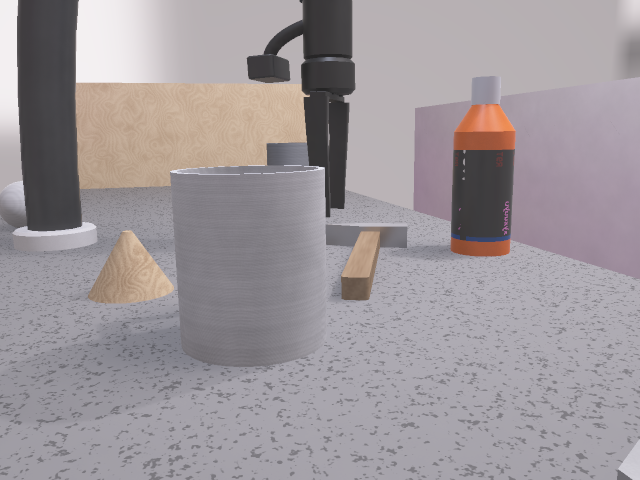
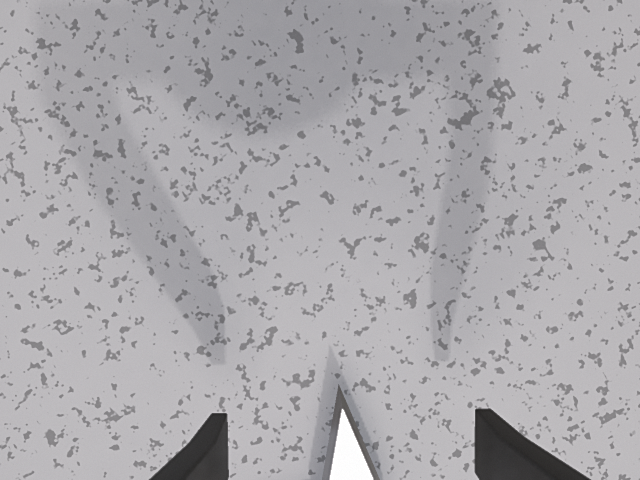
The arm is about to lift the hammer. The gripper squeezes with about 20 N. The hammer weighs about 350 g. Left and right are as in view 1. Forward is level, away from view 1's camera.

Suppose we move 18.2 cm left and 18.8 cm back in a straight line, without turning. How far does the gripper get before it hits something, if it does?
About 19.9 cm
